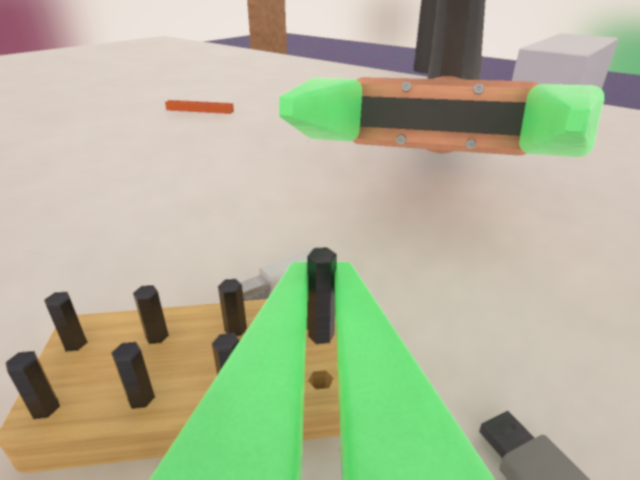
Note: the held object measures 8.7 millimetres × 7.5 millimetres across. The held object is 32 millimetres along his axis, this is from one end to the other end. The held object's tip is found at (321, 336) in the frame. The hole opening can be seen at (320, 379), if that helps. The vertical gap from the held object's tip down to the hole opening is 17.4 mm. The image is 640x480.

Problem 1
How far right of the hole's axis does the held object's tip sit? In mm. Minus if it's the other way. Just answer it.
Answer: 0.1
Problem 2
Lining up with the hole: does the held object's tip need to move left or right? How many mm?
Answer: left, 0.1 mm
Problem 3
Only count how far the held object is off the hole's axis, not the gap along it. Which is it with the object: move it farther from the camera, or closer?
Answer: Move it closer to the camera, 2.6 mm.
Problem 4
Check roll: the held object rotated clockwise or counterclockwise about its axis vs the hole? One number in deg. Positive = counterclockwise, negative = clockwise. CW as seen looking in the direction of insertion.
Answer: 0
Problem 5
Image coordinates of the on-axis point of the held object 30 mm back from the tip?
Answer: (322, 260)
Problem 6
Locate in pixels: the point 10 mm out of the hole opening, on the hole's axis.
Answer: (320, 358)
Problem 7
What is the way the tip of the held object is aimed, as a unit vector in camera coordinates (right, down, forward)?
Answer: [-0.01, 0.85, 0.53]
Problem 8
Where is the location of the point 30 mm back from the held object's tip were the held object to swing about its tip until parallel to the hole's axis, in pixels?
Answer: (321, 260)
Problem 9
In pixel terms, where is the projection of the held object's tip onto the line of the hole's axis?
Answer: (321, 342)
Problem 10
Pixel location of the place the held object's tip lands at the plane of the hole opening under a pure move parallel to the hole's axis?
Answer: (321, 373)
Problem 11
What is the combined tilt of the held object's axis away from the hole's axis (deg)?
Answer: 0°
